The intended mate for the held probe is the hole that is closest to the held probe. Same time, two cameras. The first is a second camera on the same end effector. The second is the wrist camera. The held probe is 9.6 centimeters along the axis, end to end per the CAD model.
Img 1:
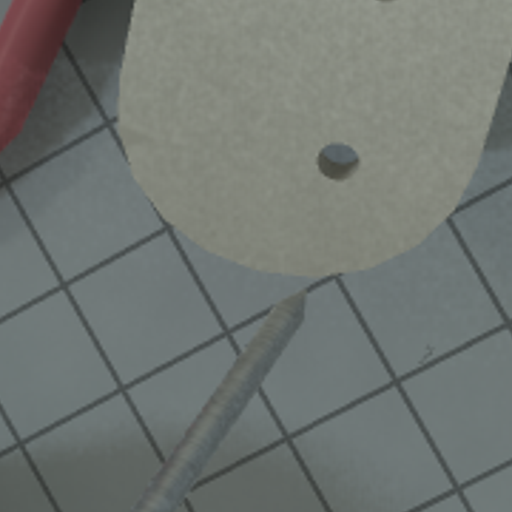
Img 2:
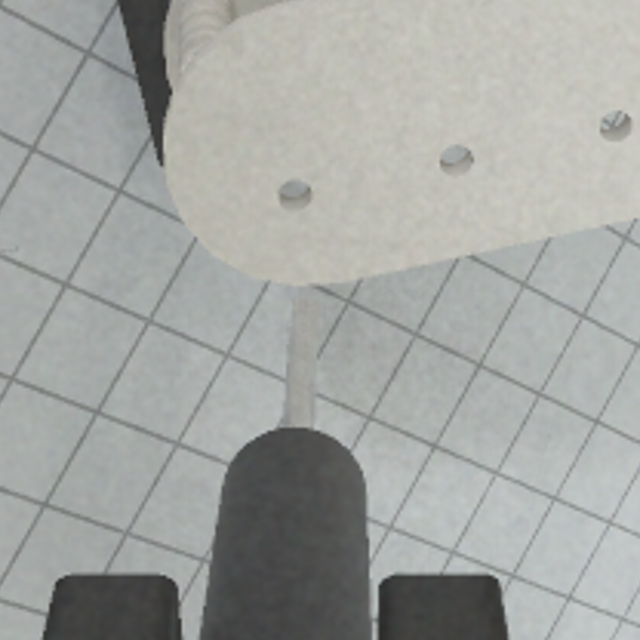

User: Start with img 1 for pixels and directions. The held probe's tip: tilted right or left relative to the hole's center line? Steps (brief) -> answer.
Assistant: Tip at (304, 291)
20 mm back along its center line: (194, 451)
If it were straight, that would be at (266, 462)
The difference has a component of 73.5 px left
At about 17.28 px/mm, that's 73.5 / 17.28 = 4.3 mm
Its back end leans asin(4.3 / 20) = 12° that way, so its tip points right
=> right
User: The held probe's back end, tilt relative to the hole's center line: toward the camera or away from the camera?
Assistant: away
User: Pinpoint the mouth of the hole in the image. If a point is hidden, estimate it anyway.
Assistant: (338, 161)
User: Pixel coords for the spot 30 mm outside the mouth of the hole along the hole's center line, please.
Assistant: (292, 376)
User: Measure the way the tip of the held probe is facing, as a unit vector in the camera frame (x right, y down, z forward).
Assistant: [0.48, -0.45, 0.75]
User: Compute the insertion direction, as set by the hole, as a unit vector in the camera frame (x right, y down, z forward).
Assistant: [0.29, -0.47, 0.83]
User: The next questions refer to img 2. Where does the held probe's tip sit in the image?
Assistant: (305, 298)
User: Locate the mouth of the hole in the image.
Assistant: (295, 195)
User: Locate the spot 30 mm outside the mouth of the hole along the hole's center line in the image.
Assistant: (320, 374)
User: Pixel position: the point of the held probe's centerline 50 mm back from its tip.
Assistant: (288, 597)
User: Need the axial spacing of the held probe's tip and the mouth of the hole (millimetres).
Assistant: 19.1 mm
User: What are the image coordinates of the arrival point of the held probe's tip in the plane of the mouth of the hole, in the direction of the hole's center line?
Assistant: (290, 192)
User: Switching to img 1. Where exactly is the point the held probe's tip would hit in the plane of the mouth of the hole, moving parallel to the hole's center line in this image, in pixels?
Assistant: (332, 164)
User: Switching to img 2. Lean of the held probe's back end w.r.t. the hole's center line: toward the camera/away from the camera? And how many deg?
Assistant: toward, 12 deg
